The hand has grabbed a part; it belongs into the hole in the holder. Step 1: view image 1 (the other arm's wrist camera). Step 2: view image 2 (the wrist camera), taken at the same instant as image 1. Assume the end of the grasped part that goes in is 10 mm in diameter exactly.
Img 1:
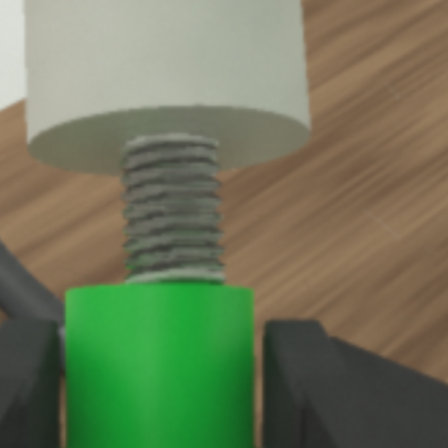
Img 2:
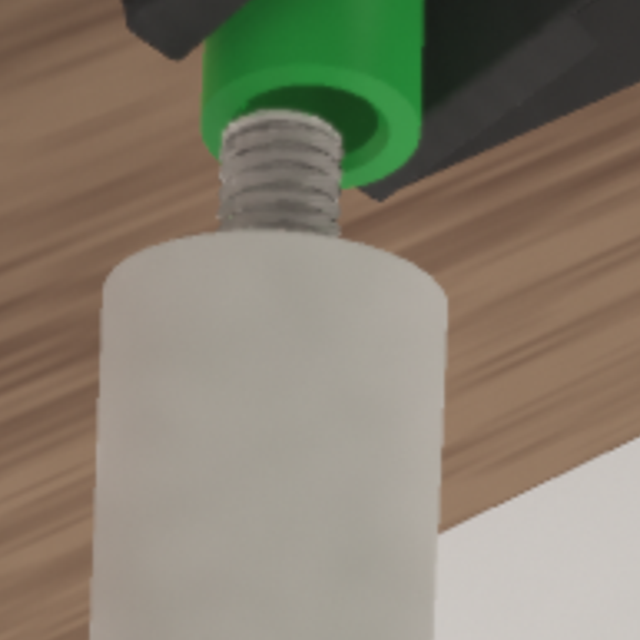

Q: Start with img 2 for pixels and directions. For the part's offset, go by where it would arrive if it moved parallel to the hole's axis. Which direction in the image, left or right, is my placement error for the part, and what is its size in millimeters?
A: Left, 2 mm
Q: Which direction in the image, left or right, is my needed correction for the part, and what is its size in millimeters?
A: Right, 2 mm
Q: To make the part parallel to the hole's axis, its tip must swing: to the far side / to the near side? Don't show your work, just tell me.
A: far side
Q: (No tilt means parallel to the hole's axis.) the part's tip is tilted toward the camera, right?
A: yes
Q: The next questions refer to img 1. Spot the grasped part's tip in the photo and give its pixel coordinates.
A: [175, 285]
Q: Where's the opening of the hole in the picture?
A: [160, 291]
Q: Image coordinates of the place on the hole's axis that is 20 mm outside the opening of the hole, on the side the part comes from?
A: [159, 82]
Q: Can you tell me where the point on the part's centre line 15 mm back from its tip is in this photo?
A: [168, 132]
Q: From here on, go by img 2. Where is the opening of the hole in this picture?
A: [309, 132]
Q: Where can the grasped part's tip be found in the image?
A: [282, 139]
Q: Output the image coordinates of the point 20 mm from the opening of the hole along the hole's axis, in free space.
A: [302, 370]
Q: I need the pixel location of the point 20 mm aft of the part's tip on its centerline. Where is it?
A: [272, 384]
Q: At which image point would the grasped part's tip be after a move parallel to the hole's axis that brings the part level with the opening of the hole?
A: [282, 131]
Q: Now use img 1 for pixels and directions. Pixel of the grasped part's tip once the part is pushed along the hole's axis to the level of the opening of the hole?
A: [175, 293]
